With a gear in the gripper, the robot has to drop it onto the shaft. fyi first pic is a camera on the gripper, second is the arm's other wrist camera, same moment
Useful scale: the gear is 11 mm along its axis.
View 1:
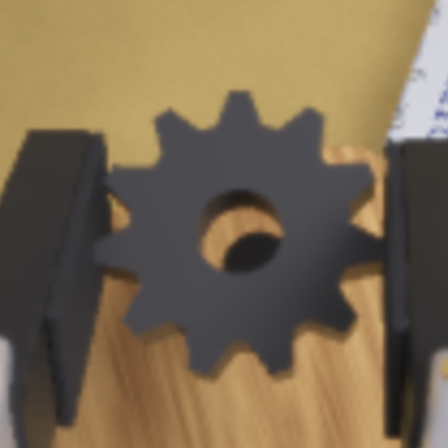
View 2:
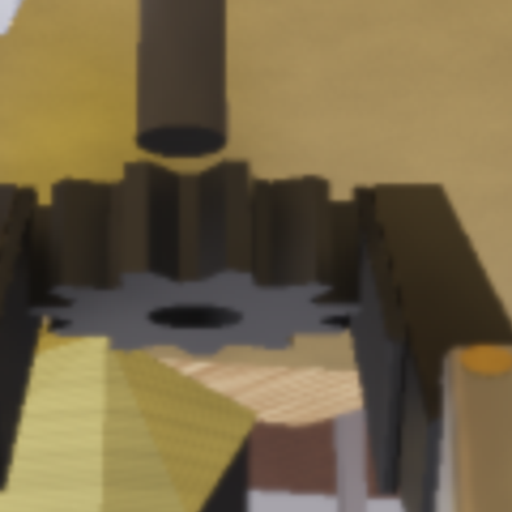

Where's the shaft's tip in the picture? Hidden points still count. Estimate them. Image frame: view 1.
[259, 268]
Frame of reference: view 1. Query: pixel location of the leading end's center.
[244, 248]
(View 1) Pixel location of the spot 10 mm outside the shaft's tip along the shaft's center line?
[255, 254]
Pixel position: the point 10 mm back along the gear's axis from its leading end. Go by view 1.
[239, 233]
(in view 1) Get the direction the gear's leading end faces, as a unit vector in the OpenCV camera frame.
[0.02, 0.22, 0.97]
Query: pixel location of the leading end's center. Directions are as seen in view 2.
[195, 215]
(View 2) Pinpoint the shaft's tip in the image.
[181, 142]
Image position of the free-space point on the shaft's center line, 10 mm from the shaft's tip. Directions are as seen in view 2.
[180, 231]
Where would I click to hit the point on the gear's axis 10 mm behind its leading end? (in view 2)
[195, 307]
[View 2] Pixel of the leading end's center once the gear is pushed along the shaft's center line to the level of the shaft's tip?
[195, 146]
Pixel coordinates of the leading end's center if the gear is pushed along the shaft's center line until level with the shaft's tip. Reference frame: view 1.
[247, 258]
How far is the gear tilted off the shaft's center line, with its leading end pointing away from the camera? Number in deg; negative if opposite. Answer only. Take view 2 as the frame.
0.0
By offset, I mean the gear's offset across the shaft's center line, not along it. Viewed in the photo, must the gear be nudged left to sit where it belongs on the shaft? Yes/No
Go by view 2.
Yes
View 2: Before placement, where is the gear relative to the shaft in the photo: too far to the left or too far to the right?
It's too far to the right.
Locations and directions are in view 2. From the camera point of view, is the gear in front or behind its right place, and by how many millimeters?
Behind, 1.2 mm
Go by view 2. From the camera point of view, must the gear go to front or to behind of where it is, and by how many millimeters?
To front, 1.2 mm
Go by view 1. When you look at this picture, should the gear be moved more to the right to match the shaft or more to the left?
right
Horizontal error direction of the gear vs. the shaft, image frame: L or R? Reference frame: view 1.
L
